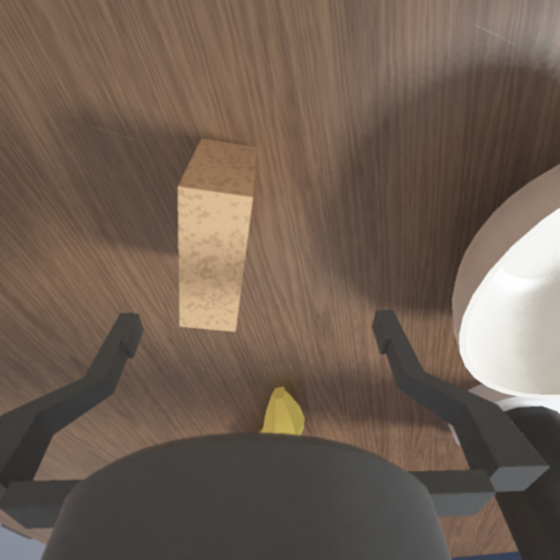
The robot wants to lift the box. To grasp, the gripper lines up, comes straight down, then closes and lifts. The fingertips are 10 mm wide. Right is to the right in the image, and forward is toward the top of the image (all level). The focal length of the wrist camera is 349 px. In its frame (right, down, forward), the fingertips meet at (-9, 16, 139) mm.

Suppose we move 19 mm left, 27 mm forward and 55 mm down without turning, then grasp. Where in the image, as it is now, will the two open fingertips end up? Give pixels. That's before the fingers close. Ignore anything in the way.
(119, 197) and (315, 196)

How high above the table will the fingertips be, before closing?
6 mm

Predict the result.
It's held firmly, and lifts cleanly.

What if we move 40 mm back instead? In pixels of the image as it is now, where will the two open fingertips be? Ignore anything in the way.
(162, 382) and (359, 378)

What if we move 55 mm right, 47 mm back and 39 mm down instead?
(278, 328) and (438, 326)

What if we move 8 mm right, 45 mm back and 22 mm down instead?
(190, 351) and (363, 349)
